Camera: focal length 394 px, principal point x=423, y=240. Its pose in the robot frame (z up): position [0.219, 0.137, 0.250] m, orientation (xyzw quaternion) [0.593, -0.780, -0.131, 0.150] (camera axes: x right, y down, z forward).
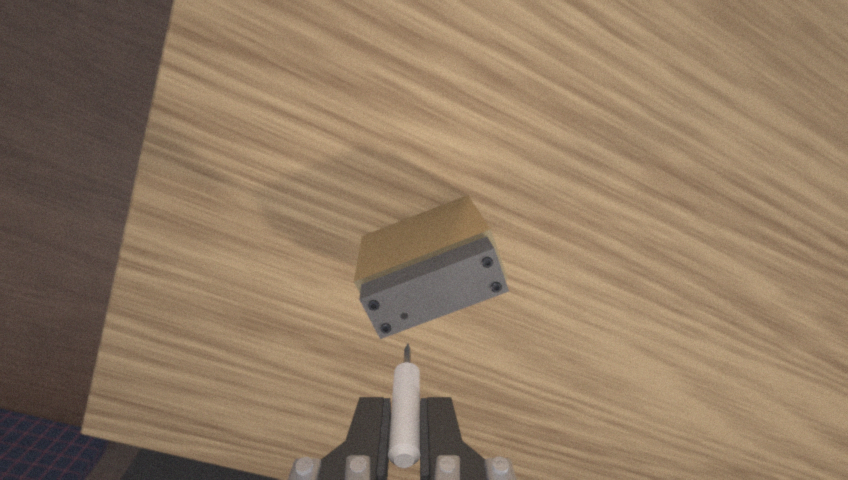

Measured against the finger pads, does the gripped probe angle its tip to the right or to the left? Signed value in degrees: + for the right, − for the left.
0
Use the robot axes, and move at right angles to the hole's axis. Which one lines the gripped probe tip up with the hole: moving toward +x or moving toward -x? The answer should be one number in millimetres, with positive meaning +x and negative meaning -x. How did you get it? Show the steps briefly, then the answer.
Move to the right ≈ -0.9 mm, along [-0.22, -0.98, 0.00]
Move further from the camera ≈ -0.2 mm, along [-0.98, 0.22, 0.00]
x: -0.9 × -0.22 + -0.2 × -0.98 = 0.4 mm
=> 0.4
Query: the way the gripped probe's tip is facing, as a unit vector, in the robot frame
[-0.02, -0.06, -1.00]
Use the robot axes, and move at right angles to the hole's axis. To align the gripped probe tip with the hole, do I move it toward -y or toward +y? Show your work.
Move to the right ≈ -0.9 mm, along [-0.22, -0.98, 0.00]
Move further from the camera ≈ -0.2 mm, along [-0.98, 0.22, 0.00]
y: -0.9 × -0.98 + -0.2 × 0.22 = 0.8 mm
=> +y
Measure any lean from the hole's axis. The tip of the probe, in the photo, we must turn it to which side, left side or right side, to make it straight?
left
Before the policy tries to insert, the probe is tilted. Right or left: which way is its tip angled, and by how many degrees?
Right, 4 degrees
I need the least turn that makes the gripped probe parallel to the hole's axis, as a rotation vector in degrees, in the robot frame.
[3, -1, 0]
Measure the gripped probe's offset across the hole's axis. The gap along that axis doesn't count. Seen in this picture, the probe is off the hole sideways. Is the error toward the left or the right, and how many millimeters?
Toward the right, 0.9 mm
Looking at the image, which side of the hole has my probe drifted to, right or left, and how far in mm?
Right, 0.9 mm
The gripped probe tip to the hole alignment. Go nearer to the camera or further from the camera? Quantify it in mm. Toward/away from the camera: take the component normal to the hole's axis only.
Nearer, 0.2 mm
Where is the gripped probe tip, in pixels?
x=407, y=343
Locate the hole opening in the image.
x=404, y=316
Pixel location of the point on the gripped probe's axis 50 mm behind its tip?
x=404, y=434
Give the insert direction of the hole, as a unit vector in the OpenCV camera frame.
[-0.08, -0.38, 0.92]
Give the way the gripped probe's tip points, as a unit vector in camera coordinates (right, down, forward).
[-0.02, -0.38, 0.92]
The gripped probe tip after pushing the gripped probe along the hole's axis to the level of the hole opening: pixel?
x=406, y=316
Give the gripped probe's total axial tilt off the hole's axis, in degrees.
4 degrees
